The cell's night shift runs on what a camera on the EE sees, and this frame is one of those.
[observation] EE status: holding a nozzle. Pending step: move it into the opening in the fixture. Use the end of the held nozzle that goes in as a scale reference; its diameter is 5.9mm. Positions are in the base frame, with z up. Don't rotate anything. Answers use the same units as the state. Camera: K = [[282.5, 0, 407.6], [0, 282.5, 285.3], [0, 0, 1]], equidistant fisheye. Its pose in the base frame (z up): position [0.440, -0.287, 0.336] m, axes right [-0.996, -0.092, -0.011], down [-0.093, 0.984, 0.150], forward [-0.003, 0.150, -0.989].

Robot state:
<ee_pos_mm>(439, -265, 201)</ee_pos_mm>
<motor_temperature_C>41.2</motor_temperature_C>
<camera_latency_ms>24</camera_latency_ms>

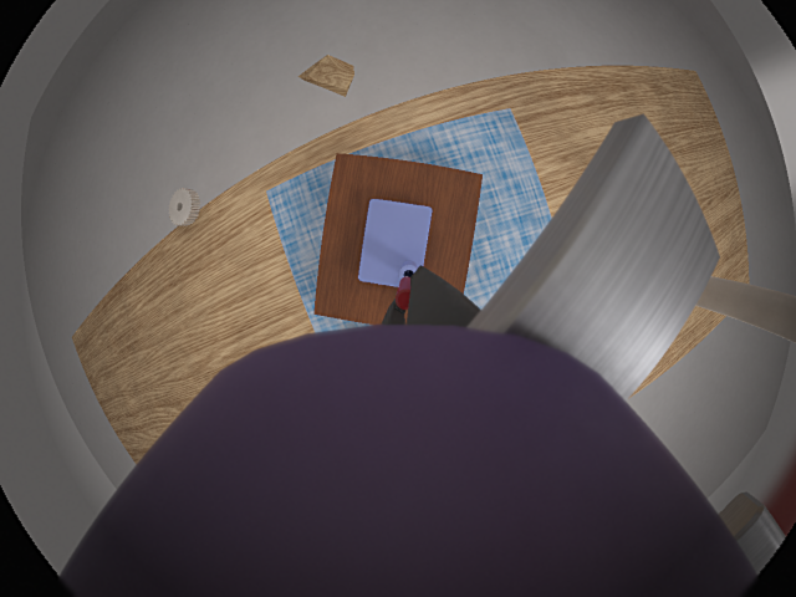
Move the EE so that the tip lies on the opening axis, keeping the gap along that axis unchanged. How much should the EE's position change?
(-2, -2, 0)
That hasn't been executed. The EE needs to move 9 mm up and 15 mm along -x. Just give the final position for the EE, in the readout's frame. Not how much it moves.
(424, -265, 210)
